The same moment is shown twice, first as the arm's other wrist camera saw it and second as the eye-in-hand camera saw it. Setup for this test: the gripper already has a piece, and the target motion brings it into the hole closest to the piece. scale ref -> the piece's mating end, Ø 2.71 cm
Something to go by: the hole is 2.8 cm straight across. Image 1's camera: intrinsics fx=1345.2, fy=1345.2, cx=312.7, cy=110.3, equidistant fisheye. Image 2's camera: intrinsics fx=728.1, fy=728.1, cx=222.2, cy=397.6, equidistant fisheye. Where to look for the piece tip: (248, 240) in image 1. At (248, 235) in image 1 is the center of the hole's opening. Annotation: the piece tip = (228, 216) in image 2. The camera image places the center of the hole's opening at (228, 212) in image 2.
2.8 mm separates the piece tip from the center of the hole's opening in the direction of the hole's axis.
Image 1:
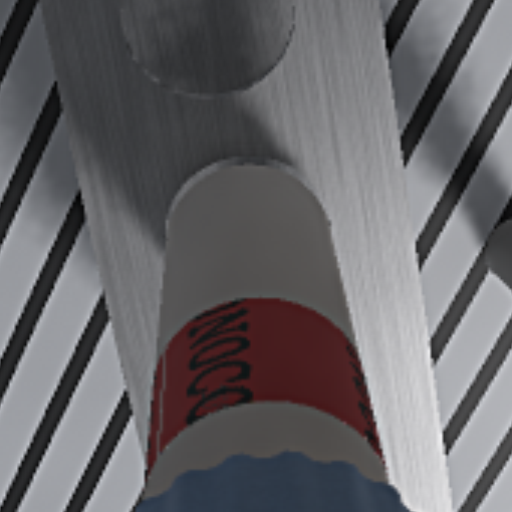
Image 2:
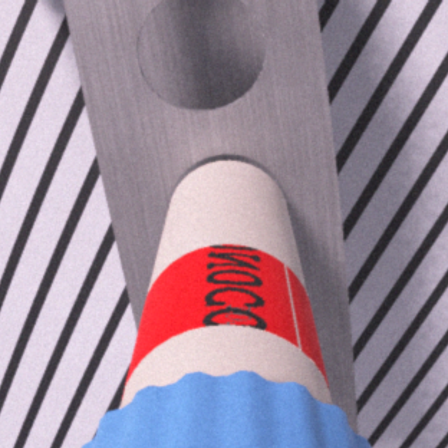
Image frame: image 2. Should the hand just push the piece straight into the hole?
Yes. It's lined up and straight, so push it straight in.

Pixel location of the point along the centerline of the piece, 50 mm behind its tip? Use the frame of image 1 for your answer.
(258, 377)

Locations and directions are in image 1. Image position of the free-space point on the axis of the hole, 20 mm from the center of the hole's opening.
(251, 281)

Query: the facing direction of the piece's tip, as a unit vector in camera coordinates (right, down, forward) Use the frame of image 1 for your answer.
[-0.07, -0.27, 0.96]

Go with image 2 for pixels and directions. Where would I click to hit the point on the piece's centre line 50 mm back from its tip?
(227, 310)

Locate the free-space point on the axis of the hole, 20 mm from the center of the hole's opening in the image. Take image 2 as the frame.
(228, 241)

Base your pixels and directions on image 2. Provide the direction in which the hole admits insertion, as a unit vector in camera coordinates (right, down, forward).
[0.01, -0.54, 0.84]

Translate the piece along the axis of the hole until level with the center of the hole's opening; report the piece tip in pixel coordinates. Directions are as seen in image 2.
(228, 212)

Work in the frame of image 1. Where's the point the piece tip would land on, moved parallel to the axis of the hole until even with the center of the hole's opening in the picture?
(248, 234)
